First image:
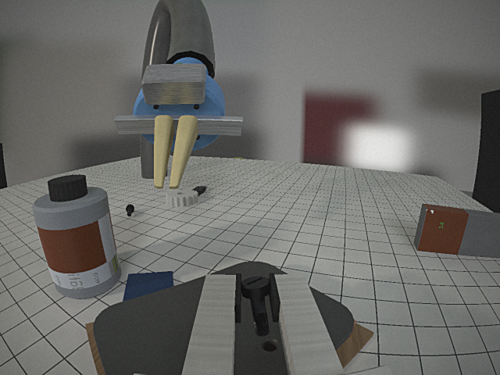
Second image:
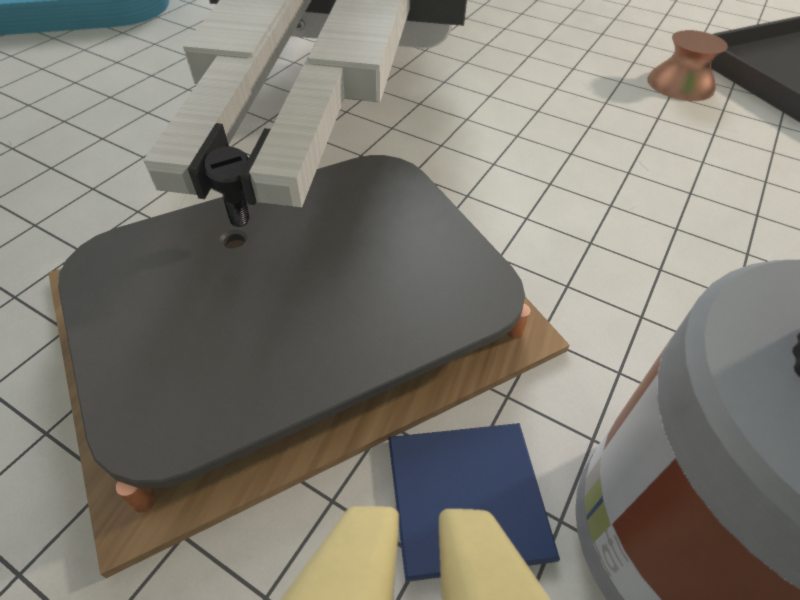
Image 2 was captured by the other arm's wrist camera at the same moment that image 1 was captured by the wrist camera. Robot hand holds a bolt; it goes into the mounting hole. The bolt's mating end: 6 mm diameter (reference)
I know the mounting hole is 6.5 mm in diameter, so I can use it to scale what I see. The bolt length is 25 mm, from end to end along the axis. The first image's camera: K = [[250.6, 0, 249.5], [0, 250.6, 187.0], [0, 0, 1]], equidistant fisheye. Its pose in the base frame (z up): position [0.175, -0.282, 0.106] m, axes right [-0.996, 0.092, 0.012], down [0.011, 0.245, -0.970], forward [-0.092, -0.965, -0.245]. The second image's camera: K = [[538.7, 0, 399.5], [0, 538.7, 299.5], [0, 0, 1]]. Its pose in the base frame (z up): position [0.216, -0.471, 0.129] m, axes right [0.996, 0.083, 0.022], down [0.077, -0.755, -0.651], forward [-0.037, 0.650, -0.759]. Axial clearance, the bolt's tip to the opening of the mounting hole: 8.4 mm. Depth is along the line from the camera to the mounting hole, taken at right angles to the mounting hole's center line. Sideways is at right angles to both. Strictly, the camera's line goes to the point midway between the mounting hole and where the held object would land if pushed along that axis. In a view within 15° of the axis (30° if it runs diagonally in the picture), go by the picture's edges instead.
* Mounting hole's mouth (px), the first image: (270, 344)
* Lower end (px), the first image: (262, 332)
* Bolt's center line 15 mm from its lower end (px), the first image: (258, 302)
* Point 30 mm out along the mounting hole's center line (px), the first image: (274, 293)
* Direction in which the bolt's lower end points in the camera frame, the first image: [0.14, 0.99, 0.01]
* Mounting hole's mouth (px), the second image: (233, 239)
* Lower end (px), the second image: (239, 218)
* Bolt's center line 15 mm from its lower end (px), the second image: (231, 186)
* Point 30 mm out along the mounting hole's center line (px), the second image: (208, 153)
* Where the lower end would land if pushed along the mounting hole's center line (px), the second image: (245, 240)
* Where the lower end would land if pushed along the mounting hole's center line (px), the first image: (261, 345)
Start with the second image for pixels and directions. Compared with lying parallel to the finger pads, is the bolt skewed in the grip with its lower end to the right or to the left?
Left
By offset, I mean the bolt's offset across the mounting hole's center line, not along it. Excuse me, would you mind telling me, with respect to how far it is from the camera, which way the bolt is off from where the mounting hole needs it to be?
Too near the camera
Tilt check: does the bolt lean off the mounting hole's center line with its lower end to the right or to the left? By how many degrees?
1 deg left
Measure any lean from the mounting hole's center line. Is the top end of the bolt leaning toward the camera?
Yes
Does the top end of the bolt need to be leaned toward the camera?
No
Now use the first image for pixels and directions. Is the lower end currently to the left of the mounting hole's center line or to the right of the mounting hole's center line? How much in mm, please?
4 mm left
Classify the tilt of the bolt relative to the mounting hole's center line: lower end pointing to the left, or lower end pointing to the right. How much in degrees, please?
10 deg right
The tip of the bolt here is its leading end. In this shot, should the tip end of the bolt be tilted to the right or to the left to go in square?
It should be tilted to the left.
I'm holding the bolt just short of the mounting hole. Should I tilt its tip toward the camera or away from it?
Away from the camera.
